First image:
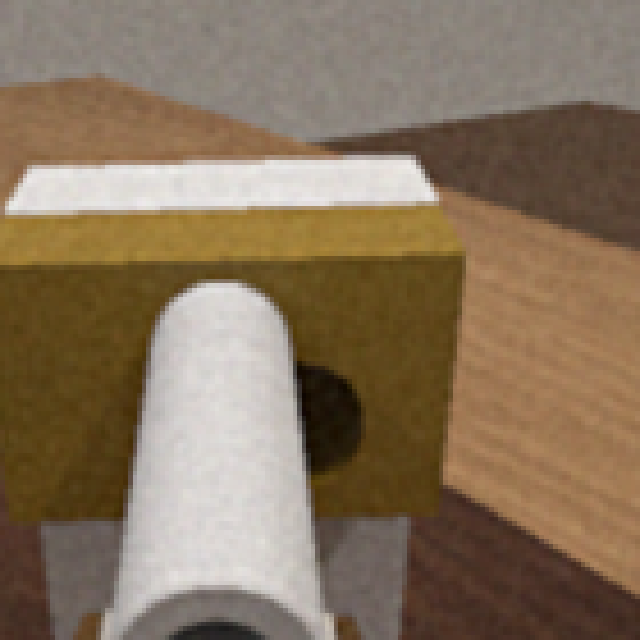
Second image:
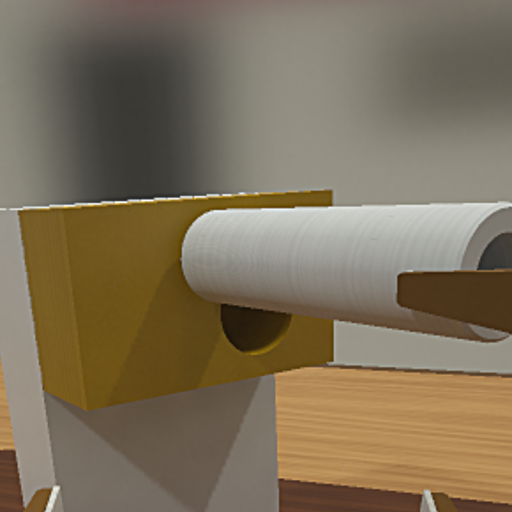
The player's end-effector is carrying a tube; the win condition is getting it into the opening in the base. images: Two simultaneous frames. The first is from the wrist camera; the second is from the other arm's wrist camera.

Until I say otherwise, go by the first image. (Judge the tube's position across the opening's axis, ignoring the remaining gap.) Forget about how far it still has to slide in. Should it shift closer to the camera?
No

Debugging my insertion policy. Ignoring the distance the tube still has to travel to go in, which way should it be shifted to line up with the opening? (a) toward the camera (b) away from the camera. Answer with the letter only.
b
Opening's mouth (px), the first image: [295, 427]
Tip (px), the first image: [220, 350]
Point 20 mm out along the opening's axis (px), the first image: [301, 479]
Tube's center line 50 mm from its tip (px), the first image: [219, 490]
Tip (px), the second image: [219, 256]
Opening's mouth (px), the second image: [257, 310]
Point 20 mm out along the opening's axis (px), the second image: [301, 317]
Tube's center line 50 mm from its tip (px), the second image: [346, 264]
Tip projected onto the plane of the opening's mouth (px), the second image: [214, 256]
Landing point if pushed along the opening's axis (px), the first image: [220, 344]

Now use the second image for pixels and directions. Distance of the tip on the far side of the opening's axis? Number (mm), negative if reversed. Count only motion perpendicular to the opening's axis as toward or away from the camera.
-16

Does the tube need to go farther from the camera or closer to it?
Farther from the camera, by 16 mm.
